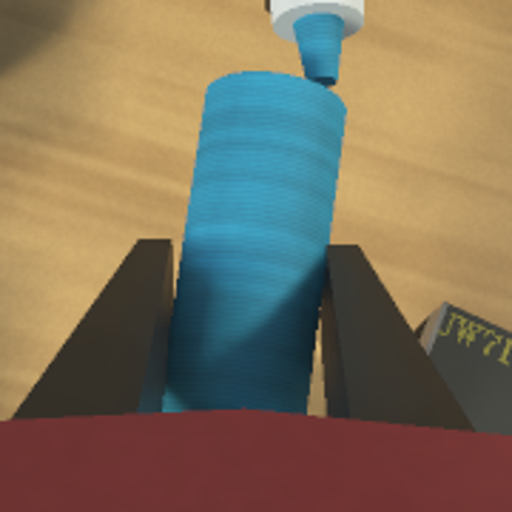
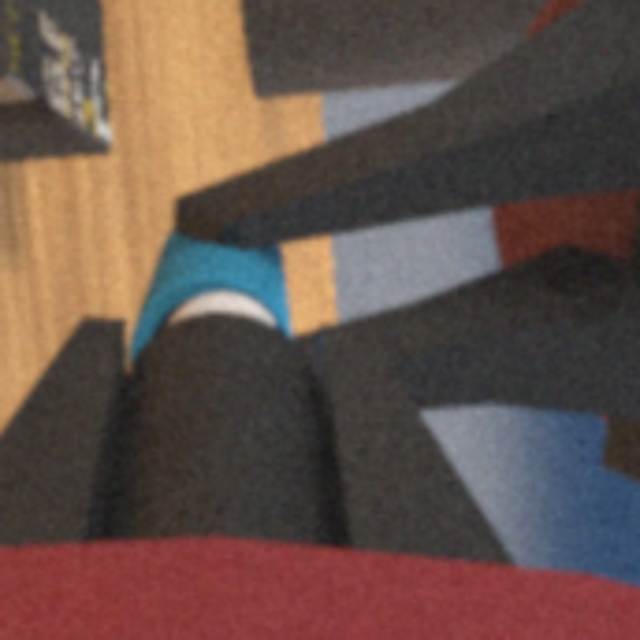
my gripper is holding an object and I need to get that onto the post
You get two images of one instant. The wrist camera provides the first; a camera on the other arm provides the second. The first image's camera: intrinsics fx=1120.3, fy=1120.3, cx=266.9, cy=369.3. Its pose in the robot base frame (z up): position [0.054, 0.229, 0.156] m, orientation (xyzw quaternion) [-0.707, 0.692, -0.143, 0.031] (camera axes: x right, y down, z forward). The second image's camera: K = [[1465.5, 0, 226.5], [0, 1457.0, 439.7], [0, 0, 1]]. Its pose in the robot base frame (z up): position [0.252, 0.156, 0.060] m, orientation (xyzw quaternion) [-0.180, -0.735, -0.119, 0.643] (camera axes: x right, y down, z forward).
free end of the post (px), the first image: (322,82)
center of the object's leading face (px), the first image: (276,101)
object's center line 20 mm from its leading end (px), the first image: (252,265)
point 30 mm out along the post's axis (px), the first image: (337,335)
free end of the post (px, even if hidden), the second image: (223,316)
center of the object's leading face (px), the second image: (210,358)
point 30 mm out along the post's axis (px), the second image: (225,213)
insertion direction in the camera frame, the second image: [-0.01, 0.47, -0.88]
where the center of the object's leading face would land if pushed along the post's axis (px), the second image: (210,365)
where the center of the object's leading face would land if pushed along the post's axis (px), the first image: (275,88)

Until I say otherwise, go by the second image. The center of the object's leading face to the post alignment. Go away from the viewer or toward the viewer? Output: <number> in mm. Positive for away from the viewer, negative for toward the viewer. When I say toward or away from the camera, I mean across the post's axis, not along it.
-5.4

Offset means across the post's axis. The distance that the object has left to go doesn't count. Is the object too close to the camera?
No.

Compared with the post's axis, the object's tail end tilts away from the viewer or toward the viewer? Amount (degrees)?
away, 11°

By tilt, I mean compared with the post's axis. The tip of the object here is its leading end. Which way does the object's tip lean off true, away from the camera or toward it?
Toward

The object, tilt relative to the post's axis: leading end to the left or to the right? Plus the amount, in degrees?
left, 1°

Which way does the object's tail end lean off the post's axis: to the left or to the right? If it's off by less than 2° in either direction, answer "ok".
ok

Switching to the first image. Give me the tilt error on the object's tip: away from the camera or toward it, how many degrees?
Away from the camera, 2°

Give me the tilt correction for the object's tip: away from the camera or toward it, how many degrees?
Toward the camera, 2°

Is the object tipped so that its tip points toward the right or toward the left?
Its tip points toward the right.

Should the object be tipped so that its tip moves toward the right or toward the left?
Its tip should move toward the left.
